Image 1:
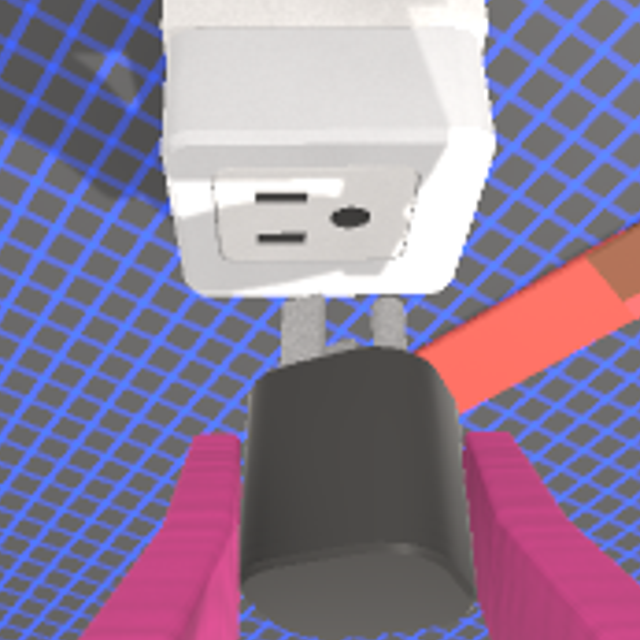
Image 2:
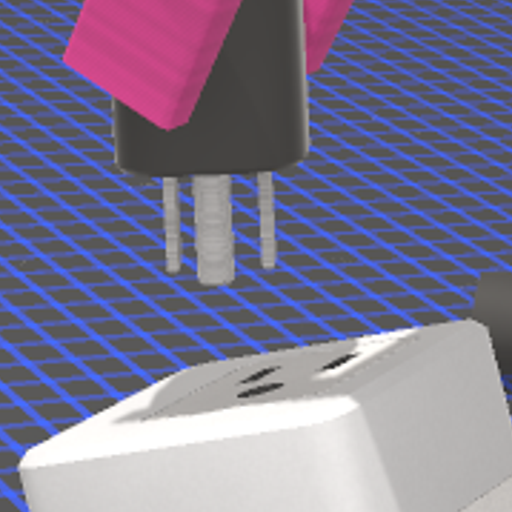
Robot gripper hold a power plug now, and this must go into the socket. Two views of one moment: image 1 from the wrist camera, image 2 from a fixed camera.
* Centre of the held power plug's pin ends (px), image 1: (351, 313)
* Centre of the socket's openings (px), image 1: (313, 218)
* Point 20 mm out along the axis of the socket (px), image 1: (317, 333)
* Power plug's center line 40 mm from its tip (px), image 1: (356, 572)
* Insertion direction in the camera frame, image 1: [-0.01, -0.85, 0.53]
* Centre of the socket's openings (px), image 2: (281, 378)
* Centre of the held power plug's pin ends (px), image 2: (219, 274)
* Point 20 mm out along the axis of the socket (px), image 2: (243, 233)
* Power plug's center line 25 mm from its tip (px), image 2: (209, 87)
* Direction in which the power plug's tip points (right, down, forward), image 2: [0.05, 1.00, 0.06]
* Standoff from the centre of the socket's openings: 0.0159 m
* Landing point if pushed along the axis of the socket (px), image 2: (250, 391)
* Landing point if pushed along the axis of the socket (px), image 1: (346, 223)

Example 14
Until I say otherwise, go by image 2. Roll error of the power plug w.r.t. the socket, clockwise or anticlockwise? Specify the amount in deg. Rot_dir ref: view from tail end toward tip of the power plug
Anticlockwise, 26°

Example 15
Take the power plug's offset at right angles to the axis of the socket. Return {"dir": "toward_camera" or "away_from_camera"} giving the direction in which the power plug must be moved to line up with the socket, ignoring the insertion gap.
{"dir": "away_from_camera"}

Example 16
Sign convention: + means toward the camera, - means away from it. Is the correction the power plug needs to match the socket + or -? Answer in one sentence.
The correction is -.

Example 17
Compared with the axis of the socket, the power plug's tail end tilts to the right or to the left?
Right

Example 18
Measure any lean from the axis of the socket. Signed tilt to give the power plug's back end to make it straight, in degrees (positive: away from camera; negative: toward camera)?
+4°

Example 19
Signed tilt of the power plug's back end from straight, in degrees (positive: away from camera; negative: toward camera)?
-4°

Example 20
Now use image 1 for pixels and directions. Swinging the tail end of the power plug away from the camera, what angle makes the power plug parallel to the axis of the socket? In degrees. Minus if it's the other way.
12

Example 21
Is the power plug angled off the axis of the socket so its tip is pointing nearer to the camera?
No
